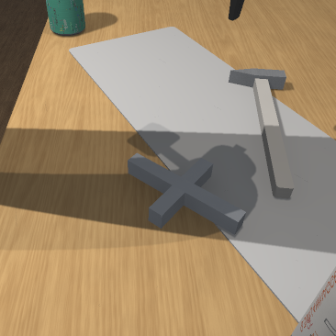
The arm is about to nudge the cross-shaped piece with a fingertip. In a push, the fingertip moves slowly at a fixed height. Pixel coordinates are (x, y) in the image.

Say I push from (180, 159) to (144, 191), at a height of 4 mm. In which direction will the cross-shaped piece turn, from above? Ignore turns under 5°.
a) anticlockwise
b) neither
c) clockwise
a
